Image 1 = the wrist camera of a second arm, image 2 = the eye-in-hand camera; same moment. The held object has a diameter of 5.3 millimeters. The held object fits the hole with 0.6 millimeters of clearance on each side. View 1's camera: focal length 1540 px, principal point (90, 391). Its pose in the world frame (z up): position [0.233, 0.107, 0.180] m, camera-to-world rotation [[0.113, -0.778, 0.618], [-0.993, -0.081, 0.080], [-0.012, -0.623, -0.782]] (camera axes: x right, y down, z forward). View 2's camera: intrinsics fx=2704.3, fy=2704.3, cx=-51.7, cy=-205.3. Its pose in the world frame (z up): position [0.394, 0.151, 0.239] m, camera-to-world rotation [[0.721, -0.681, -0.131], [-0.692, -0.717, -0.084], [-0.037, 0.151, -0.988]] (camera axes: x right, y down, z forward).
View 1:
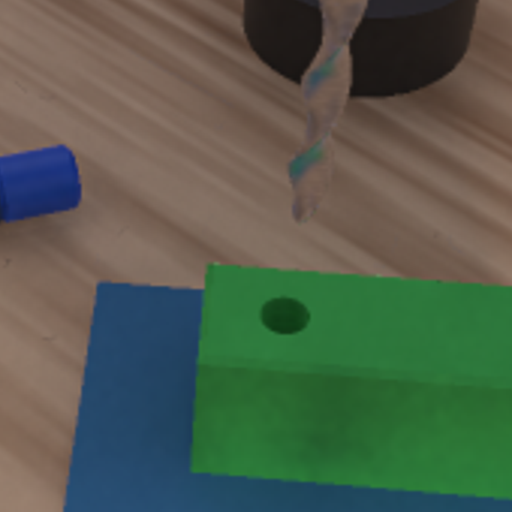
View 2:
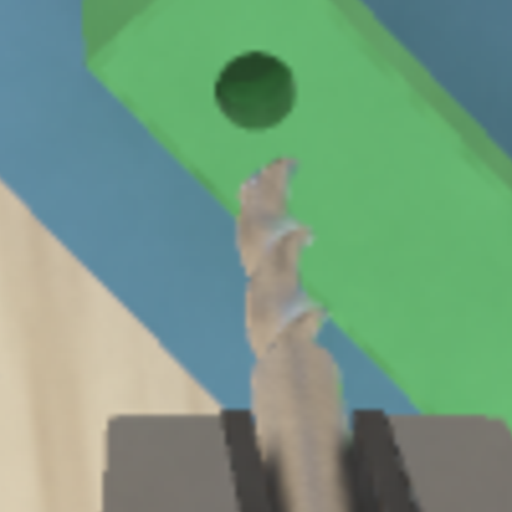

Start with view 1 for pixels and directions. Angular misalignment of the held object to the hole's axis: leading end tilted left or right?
left

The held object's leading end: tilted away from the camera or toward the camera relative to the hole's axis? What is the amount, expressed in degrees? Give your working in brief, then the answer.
Leading end at (302, 207)
30 mm back along its center line: (338, 14)
If it were straight, that would be at (330, 0)
The difference has a component of 12.5 px toward the camera
At about 6.0 px/mm, that's 12.5 / 6.0 = 2.1 mm
Its back end leans asin(2.1 / 30) = 4° that way, so its leading end points away from the camera
Answer: away, 4°

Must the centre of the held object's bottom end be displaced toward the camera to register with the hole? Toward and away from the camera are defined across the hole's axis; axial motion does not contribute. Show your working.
View 1: leading end at (302, 207), hole at (284, 315)
View 2: leading end at (269, 180), hole at (255, 91)
Let g be the gap along the axis, d the offset away from view 1's camera, and s the offset to the right in view 1
s ≈ 0.4 mm
In view 1 it looks 13.1 mm out along the axis: 0.67 g + 0.75 d = 13.1
In view 2 it looks -0.9 mm across the axis (right is positive): 0.92 d + 0.4 s = -0.9
Solving: g = 20.8 mm, d = -1.2 mm
Answer: no
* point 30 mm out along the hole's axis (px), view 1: (307, 143)
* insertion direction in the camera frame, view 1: [0.01, 0.62, 0.78]
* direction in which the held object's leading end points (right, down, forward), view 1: [-0.01, 0.56, 0.83]
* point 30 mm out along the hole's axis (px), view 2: (288, 204)
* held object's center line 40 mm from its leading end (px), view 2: (302, 428)
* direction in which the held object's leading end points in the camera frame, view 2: [0.07, -0.22, 0.97]
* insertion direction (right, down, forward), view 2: [0.04, -0.15, 0.99]
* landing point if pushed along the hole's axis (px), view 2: (248, 103)
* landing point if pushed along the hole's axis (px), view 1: (287, 322)

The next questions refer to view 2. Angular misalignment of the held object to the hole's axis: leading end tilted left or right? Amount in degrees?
right, 3°

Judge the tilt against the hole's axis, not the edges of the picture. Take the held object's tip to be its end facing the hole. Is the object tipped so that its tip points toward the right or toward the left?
Its tip points toward the right.

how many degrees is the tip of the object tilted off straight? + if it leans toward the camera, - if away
+3°

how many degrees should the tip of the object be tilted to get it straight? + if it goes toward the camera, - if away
-3°
